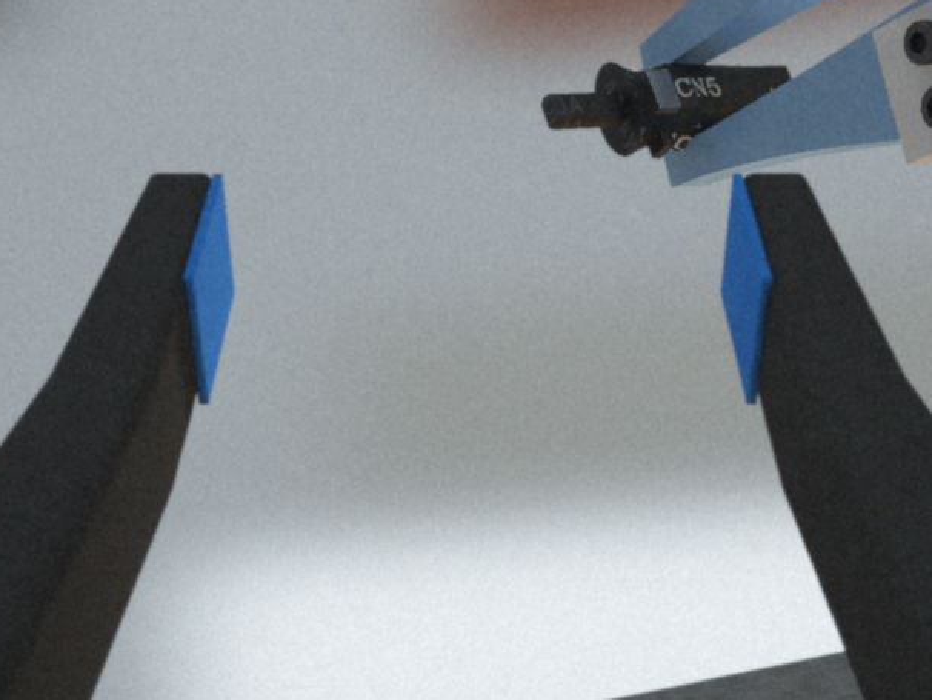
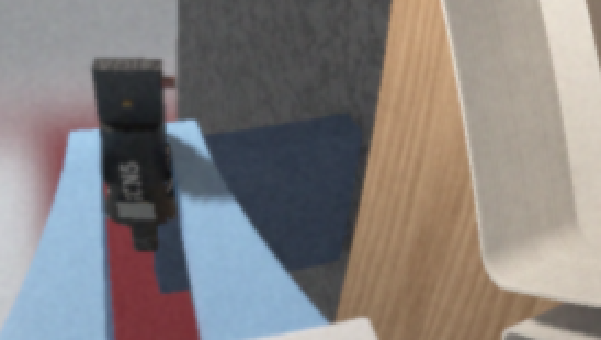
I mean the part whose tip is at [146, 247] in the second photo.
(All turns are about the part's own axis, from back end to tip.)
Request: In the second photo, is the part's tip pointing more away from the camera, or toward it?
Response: Away
